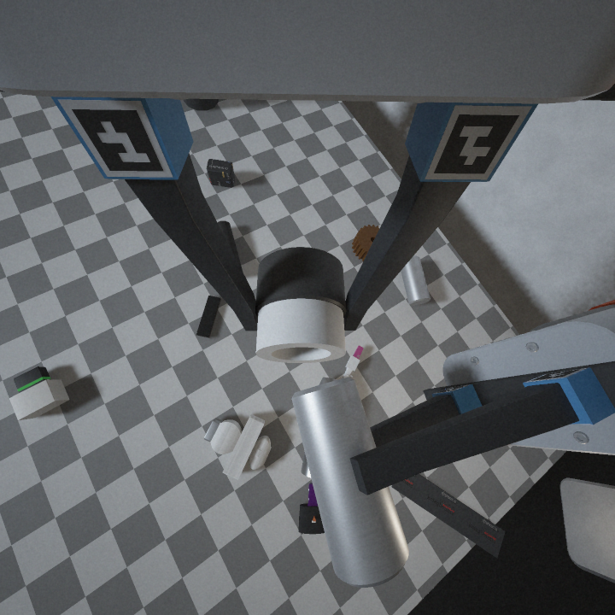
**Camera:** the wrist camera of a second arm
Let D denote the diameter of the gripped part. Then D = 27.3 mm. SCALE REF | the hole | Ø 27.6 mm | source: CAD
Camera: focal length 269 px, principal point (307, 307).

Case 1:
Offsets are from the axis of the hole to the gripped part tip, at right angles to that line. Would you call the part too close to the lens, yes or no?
Yes
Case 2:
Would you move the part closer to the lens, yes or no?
No
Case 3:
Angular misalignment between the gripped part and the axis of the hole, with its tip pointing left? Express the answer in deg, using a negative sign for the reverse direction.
15
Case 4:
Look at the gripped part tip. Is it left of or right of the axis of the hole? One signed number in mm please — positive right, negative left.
8.9
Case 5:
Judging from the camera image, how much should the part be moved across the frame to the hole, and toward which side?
8.9 mm toward the left
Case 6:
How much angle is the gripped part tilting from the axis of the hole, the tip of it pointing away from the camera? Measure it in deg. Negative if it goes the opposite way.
-5
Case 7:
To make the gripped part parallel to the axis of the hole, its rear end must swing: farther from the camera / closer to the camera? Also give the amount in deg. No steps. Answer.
5° closer
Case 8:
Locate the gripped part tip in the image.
(321, 384)
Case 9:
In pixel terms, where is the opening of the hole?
(301, 354)
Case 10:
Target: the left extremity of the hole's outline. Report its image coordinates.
(271, 355)
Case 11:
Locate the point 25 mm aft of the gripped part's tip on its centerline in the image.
(340, 448)
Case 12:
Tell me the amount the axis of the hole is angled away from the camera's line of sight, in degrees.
77
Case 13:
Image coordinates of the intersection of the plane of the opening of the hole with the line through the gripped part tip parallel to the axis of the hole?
(320, 351)
